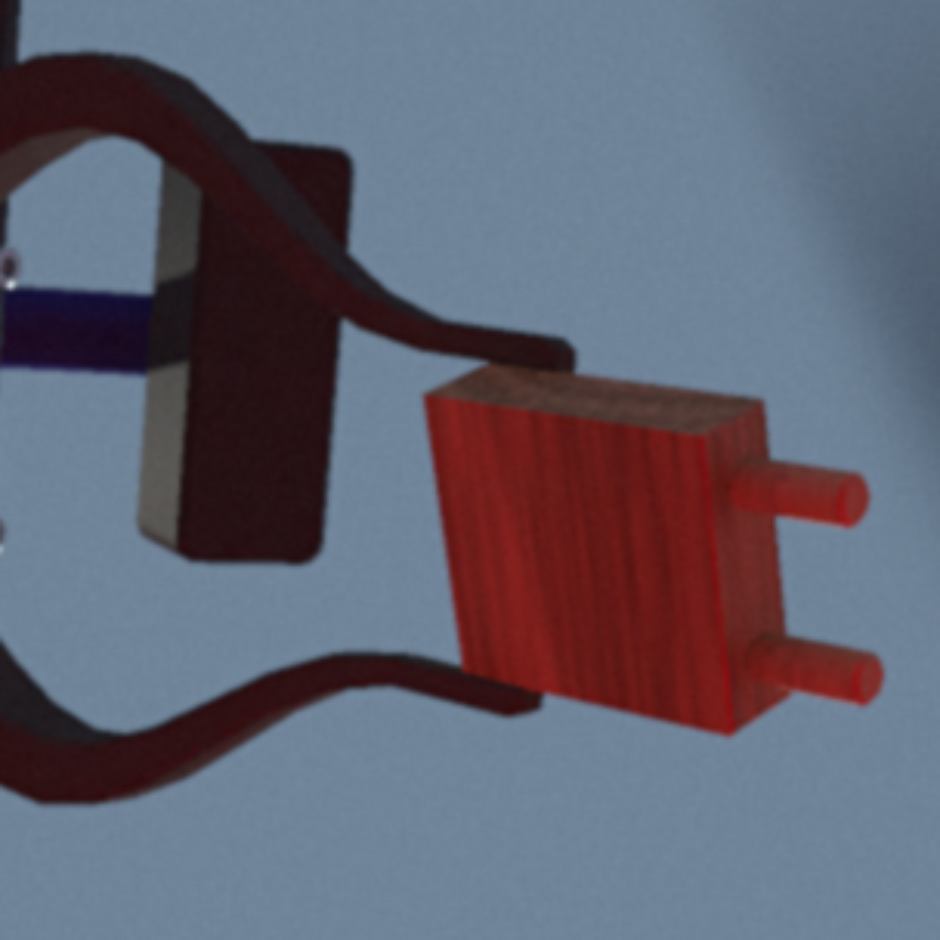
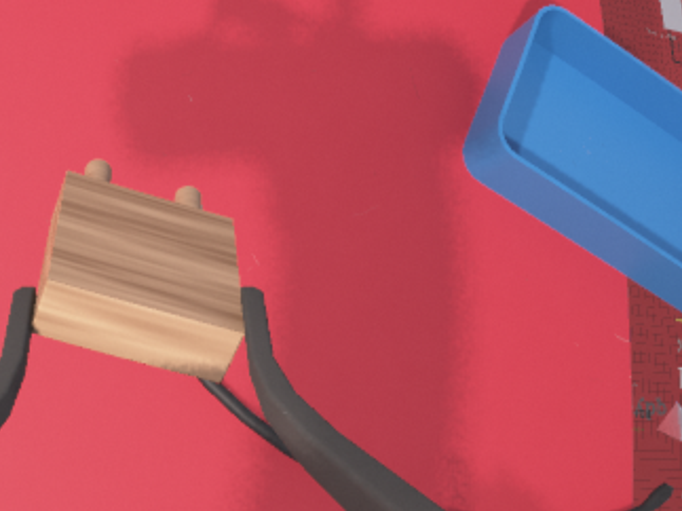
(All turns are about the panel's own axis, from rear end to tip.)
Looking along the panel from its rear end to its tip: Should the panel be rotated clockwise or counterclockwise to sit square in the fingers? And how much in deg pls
Counterclockwise, 18°
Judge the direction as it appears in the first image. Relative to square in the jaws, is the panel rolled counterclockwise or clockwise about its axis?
Counterclockwise
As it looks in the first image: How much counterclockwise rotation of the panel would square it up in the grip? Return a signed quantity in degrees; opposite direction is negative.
-18
